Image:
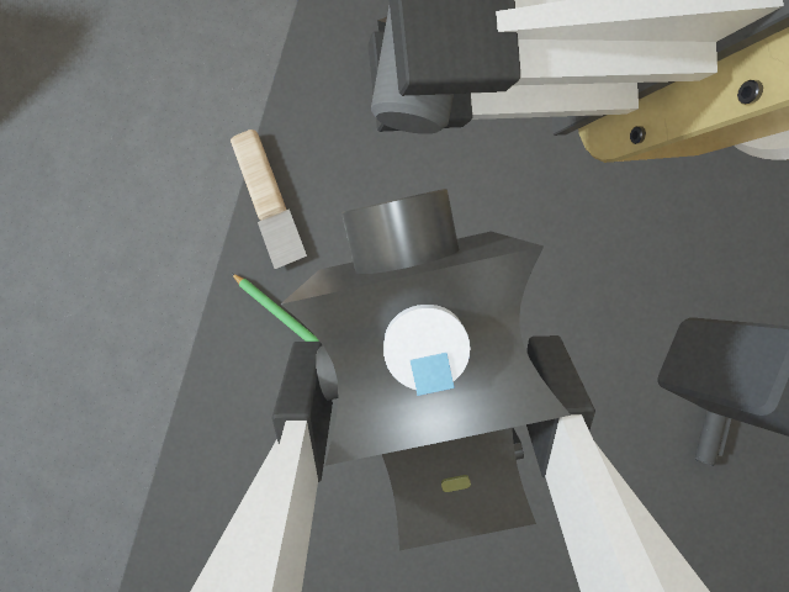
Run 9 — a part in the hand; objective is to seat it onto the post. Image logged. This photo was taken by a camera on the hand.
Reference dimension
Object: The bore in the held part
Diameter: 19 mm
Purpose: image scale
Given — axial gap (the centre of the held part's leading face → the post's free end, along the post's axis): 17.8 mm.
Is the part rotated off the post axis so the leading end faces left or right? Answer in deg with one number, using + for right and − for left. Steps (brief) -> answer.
Leading end at [393, 200]
50 mm back along its center line: [440, 411]
If it were straight, that would be at [352, 421]
The difference has a component of 85.4 px right
At about 4.33 px/mm, that's 85.4 / 4.33 = 19.7 mm
Its rear end leans asin(19.7 / 50) = 23° that way, so its leading end points left
Final answer: -23
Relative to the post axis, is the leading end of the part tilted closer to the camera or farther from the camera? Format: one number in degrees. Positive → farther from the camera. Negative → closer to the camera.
-6
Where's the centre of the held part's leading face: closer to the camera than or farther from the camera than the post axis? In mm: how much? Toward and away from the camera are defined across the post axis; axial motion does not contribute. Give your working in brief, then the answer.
Leading end at [393, 200], post at [408, 123]
Gap along the axis ≈ 17.8 mm
Pushed straight on, it lands at [409, 116]
Its miss has a component of 7.1 px closer to the camera
Scale that way ≈ 1.31 px/mm
Offset = 7.1 / 1.31 = 5.4 mm
Final answer: closer, 5.4 mm
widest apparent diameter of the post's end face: 65 px
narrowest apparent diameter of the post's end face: 18 px
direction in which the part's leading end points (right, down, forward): [-0.22, -0.96, -0.19]
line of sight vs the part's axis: 90 degrees
